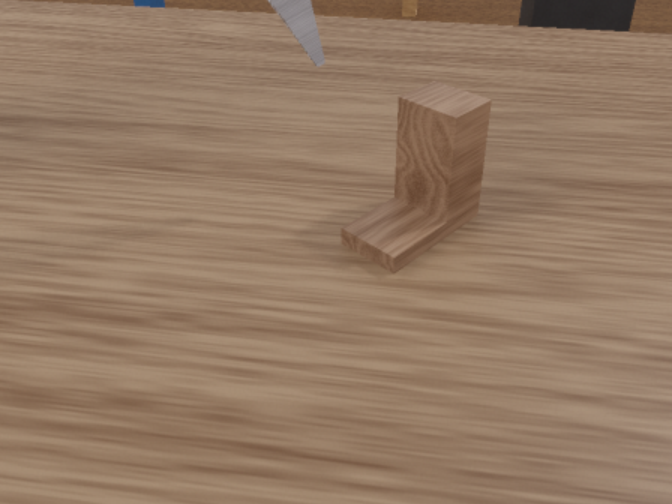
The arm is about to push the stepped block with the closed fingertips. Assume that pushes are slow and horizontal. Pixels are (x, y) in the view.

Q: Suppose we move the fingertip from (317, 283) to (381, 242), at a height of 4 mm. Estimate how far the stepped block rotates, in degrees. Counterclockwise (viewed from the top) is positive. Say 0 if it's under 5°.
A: 0
